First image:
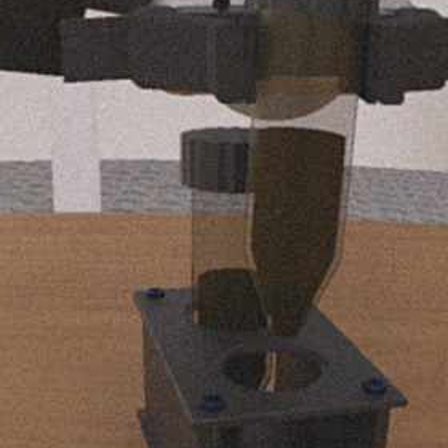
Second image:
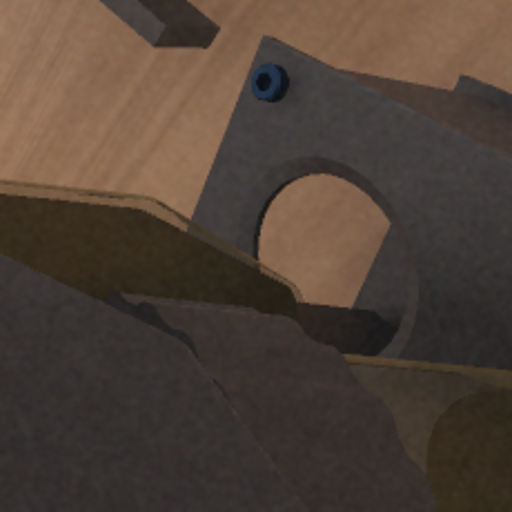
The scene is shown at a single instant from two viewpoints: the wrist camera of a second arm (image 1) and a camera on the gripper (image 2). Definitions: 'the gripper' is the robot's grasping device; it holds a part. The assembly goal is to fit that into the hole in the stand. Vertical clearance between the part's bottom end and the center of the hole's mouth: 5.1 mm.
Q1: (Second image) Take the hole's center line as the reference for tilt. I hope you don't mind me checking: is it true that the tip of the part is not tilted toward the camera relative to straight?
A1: No
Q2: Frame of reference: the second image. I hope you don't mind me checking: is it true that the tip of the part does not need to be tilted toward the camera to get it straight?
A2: Yes
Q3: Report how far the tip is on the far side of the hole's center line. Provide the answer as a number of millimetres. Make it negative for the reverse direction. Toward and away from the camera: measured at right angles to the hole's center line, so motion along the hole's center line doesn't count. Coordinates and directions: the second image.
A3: -0.6
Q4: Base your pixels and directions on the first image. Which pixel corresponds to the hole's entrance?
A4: x=271, y=364
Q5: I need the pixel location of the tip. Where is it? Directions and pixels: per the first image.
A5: x=284, y=337
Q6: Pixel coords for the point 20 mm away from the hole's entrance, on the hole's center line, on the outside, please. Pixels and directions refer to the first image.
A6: x=275, y=280
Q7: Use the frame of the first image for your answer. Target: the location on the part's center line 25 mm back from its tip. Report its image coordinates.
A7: x=294, y=230
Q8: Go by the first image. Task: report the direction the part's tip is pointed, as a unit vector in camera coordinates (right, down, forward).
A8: [-0.04, 0.88, 0.47]
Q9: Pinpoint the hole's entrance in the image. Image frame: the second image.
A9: x=314, y=263
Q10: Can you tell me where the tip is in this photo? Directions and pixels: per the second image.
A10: x=287, y=303
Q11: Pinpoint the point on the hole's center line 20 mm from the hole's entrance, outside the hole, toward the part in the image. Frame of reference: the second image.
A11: x=177, y=246
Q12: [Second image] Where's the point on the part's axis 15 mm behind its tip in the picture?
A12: x=177, y=293
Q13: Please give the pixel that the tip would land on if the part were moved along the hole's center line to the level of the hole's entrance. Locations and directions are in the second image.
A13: x=322, y=307
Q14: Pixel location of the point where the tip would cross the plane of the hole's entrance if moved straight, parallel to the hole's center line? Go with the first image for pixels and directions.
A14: x=283, y=357
